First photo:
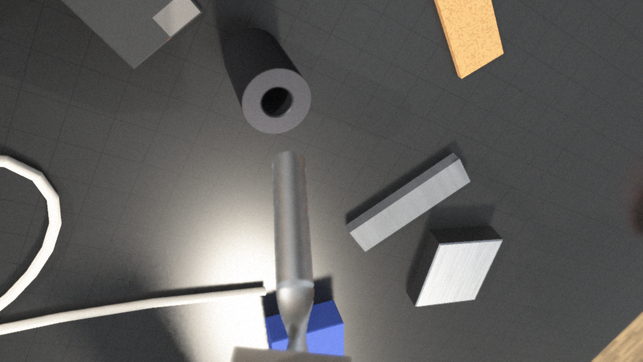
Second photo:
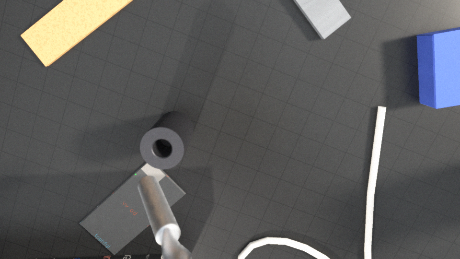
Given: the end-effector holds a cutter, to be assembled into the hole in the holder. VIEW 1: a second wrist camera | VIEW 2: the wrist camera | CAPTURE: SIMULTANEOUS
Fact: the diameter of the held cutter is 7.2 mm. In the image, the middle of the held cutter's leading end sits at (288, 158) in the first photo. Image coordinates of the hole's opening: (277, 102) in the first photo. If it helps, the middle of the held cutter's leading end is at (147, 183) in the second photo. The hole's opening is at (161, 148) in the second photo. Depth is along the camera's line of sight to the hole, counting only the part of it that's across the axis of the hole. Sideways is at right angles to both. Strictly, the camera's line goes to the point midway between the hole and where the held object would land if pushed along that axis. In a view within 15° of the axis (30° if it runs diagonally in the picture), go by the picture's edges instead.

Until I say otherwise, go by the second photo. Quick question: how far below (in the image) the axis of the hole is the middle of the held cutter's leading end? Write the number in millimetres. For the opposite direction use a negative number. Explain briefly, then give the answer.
Leading end at (147, 183), hole at (161, 148)
Gap along the axis ≈ 28.1 mm
Pushed straight in, it lands at (163, 157)
Its miss has a component of 8.8 px toward the bottom of the picture
Scale that way ≈ 2.22 px/mm
Offset = 8.8 / 2.22 = 4.0 mm
=> 4.0

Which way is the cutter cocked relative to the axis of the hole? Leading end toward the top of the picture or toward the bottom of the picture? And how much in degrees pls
8 degrees up

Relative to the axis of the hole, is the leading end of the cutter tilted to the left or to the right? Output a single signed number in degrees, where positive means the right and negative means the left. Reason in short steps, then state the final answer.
Leading end at (147, 183)
30 mm back along its center line: (168, 236)
If it were straight, that would be at (120, 228)
The difference has a component of 44.7 px to the right
At about 3.61 px/mm, that's 44.7 / 3.61 = 12.4 mm
Its rear end leans asin(12.4 / 30) = 24° that way, so its leading end points to the left
=> -24
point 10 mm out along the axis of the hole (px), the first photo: (286, 119)
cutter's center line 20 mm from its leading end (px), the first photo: (292, 241)
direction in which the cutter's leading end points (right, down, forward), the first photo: [-0.08, -0.84, 0.53]
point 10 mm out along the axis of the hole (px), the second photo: (156, 156)
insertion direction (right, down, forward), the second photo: [0.02, -0.25, 0.97]
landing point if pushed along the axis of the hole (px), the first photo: (262, 104)

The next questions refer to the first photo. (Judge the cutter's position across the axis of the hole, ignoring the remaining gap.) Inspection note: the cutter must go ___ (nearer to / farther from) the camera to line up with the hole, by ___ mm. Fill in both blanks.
Farther from, 1.5 mm

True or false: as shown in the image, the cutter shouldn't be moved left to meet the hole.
True

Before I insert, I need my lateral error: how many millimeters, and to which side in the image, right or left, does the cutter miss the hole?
3.7 mm, left

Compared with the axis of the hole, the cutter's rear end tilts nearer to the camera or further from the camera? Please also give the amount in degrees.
18 degrees further

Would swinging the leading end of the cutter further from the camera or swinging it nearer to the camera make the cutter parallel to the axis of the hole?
further
